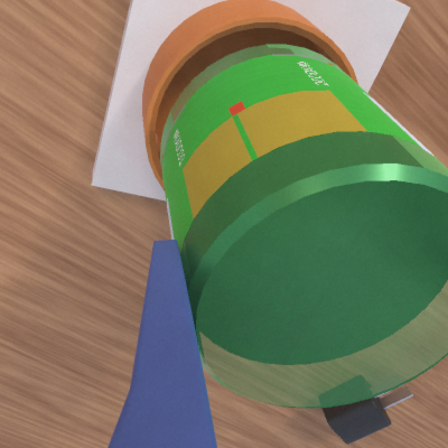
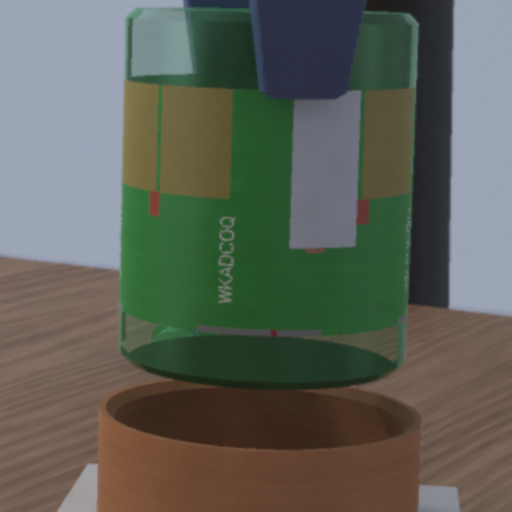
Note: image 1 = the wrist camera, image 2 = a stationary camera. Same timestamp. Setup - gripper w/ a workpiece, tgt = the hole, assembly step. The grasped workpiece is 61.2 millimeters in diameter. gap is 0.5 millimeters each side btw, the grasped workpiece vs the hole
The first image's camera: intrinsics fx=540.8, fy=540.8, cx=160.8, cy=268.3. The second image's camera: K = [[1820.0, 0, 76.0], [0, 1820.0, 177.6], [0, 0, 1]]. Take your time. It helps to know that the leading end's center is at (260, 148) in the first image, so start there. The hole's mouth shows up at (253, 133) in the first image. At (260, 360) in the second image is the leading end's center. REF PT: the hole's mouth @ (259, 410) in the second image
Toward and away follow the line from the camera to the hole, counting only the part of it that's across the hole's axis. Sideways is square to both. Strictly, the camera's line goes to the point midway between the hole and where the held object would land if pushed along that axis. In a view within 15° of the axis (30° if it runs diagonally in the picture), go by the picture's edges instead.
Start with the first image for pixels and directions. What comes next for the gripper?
It's lined up and straight, so push it straight in.
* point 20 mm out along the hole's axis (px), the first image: (267, 161)
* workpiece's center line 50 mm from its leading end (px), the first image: (306, 240)
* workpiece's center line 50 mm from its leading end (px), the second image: (267, 128)
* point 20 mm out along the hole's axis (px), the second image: (261, 319)
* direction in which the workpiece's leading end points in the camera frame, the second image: [-0.02, 0.99, 0.11]
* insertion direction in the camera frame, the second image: [-0.02, 0.99, 0.11]
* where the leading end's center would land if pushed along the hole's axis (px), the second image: (259, 410)
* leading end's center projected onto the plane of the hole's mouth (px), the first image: (253, 133)
